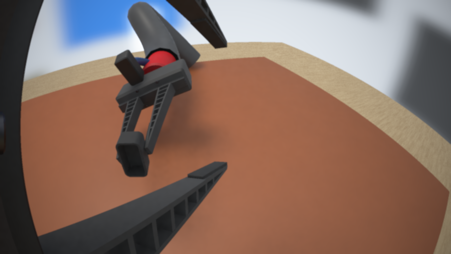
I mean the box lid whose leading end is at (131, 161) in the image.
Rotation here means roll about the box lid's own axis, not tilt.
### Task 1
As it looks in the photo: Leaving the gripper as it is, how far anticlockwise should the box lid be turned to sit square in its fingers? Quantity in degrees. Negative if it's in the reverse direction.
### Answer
+21.4
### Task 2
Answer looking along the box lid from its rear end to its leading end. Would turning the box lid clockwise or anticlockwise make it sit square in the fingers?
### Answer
Clockwise
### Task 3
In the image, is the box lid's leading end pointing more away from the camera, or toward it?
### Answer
Toward
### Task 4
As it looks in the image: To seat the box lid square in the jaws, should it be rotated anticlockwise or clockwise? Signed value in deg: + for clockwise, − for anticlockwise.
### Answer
-21.4
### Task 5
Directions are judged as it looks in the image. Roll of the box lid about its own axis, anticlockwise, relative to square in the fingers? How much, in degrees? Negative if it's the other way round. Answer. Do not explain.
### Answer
-21.4
